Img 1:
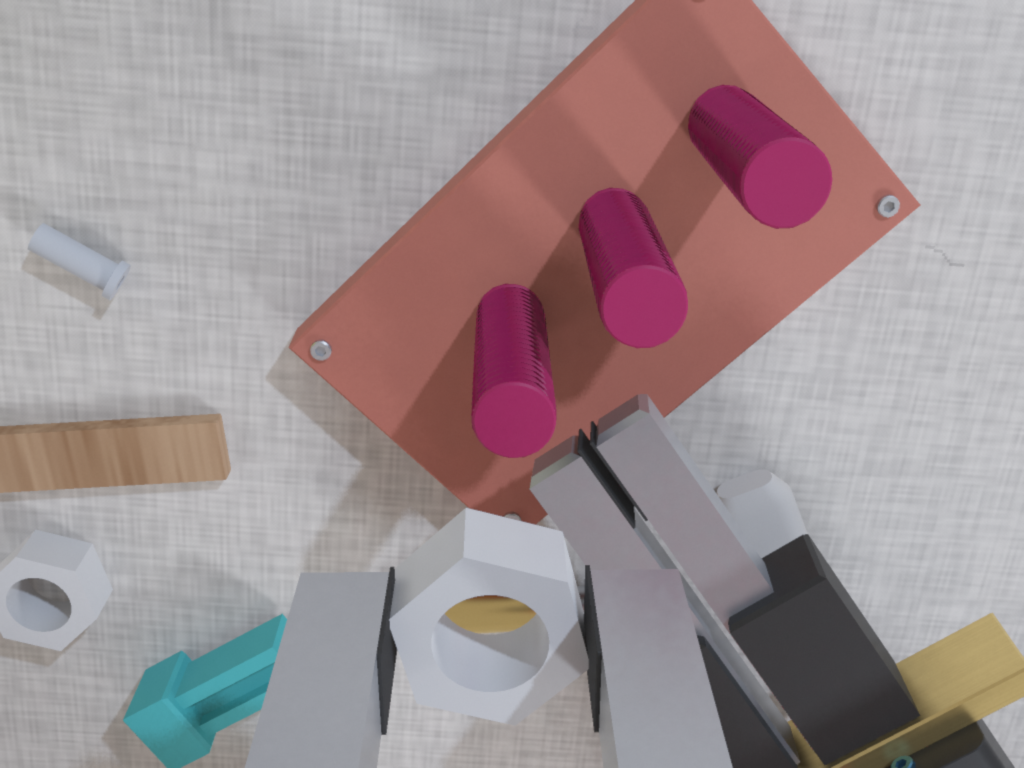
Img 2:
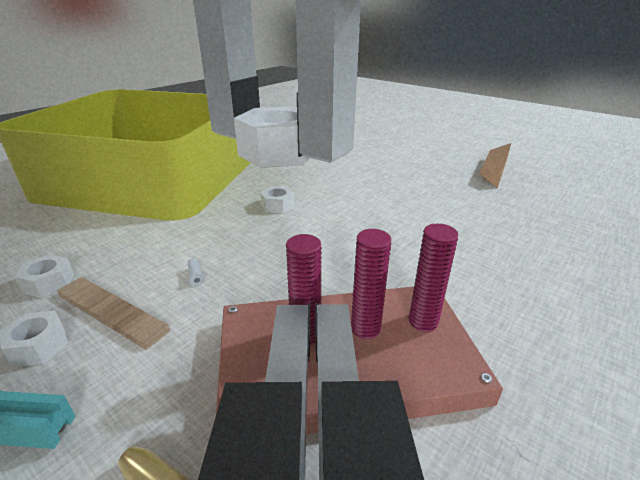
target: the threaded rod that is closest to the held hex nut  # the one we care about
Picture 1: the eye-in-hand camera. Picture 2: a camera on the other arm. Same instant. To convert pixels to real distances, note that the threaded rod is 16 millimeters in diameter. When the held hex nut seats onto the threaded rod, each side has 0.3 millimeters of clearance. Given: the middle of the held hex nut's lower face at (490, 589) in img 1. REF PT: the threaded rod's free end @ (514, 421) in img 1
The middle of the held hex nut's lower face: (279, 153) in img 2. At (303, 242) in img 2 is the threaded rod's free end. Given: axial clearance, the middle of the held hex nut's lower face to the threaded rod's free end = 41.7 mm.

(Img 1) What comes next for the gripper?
Shift the held hex nut 4 mm right and 8 mm towards the camera. Then guide it straight on.
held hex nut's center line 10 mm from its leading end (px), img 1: (490, 629)
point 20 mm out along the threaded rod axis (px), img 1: (516, 473)
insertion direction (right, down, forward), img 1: [-0.01, -0.40, 0.92]
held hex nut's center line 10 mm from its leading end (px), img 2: (277, 126)
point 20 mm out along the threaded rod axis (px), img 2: (302, 201)
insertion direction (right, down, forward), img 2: [0.00, 0.84, 0.54]
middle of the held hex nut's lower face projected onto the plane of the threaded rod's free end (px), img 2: (284, 248)
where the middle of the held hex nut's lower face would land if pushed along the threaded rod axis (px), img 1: (491, 461)
